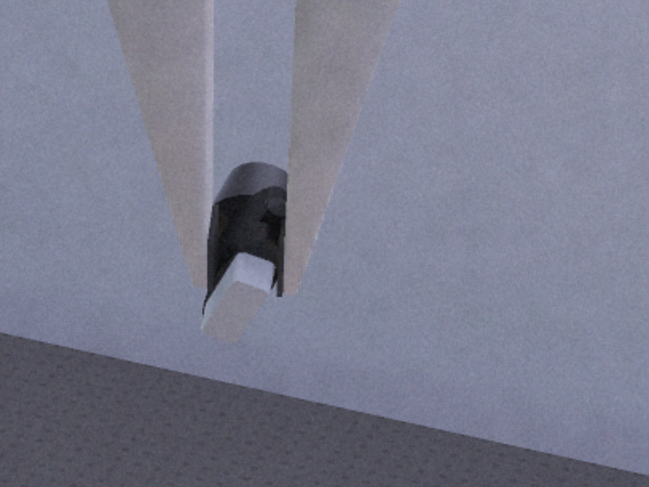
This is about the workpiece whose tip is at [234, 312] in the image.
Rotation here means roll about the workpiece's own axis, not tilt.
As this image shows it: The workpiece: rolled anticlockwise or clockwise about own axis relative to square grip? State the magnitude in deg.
clockwise, 20.9°
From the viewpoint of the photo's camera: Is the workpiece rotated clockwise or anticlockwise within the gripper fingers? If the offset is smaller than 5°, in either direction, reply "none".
clockwise
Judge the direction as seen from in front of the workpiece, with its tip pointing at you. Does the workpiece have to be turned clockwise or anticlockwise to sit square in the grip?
anticlockwise
